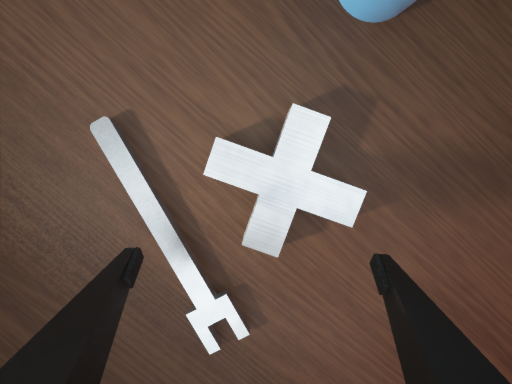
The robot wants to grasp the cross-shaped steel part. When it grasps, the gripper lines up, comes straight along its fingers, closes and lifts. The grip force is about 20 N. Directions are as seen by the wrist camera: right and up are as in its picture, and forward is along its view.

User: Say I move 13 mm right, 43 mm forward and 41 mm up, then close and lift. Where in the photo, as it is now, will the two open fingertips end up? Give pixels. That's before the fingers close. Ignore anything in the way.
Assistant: [191, 172] and [365, 176]

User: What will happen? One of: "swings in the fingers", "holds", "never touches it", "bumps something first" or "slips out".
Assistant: holds
